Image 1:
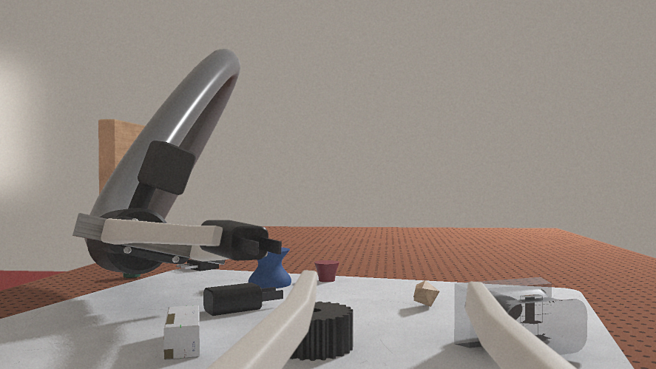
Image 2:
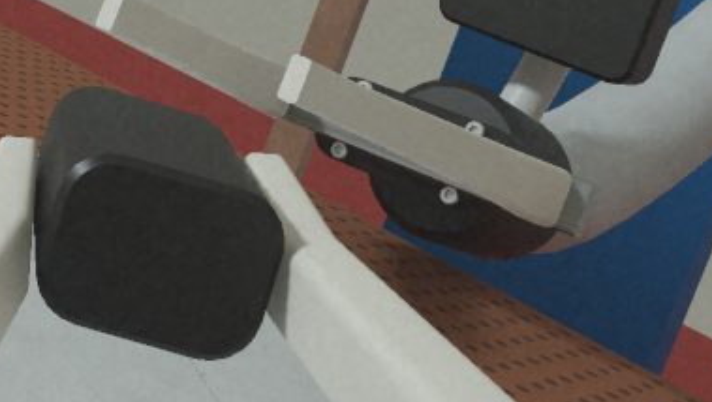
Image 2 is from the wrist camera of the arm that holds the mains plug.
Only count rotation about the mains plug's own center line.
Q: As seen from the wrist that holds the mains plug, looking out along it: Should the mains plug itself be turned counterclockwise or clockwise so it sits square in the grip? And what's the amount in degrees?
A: 13° counterclockwise
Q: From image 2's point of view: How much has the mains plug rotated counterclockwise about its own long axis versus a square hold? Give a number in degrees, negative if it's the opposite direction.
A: -13
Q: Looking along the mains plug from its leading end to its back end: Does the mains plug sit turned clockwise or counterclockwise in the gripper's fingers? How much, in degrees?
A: 13° counterclockwise
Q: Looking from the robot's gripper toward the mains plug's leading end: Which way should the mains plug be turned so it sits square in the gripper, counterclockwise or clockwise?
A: Counterclockwise
